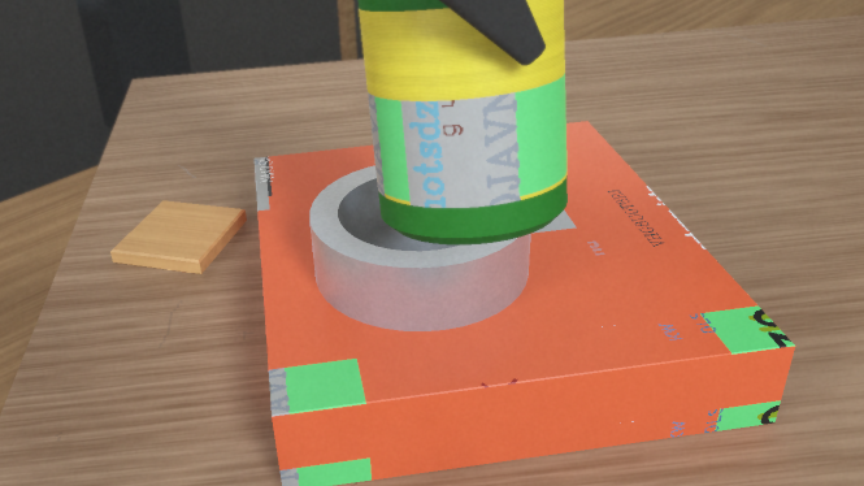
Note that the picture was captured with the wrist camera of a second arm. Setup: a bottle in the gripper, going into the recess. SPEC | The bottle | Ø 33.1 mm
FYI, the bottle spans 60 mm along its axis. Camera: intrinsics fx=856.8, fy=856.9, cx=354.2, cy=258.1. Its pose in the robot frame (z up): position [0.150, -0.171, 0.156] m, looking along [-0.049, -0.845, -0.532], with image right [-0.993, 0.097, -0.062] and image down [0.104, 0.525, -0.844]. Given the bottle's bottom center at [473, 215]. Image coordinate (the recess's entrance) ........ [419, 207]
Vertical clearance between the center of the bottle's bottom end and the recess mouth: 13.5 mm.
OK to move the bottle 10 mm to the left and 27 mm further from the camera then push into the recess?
Not yet. Tilt the bottle's rear end 4° to the right and 10° nearer to the camera, pivoting on its bottom. Then make that move, and slide it straight in.

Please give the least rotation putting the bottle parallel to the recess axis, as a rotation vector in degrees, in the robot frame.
[-11, -2, 0]

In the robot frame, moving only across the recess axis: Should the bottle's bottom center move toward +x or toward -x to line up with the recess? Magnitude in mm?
+x, 5 mm

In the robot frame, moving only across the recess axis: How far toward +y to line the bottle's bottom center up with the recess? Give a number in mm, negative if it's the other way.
-29

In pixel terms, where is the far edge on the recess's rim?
[420, 171]

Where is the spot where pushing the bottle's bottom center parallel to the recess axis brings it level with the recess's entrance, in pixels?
[472, 277]
